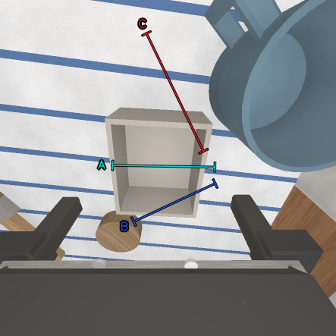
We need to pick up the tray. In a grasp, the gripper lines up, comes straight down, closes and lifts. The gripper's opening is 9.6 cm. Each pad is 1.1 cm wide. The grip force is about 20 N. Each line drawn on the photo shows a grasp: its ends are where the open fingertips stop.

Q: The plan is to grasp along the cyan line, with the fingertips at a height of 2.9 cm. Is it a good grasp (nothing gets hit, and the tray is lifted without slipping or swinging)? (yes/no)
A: yes
